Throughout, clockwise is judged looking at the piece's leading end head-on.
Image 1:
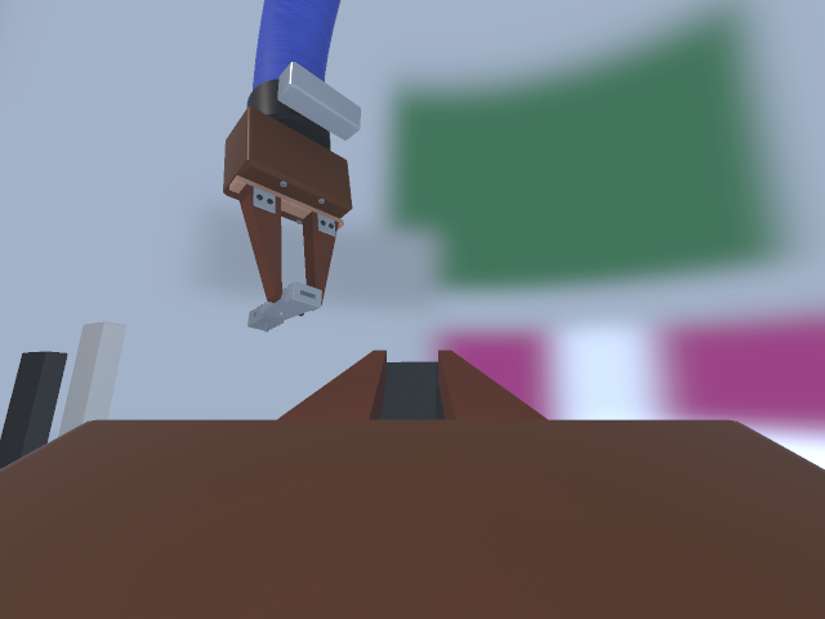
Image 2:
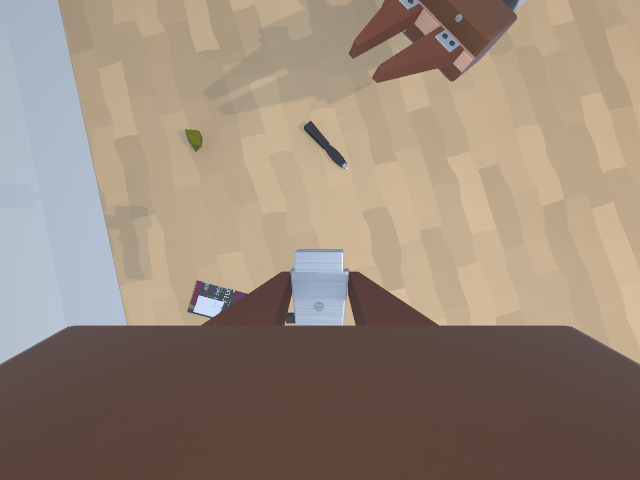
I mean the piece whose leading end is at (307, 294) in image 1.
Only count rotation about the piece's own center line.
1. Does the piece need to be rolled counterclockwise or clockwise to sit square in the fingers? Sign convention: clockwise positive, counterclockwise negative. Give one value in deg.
-4.4
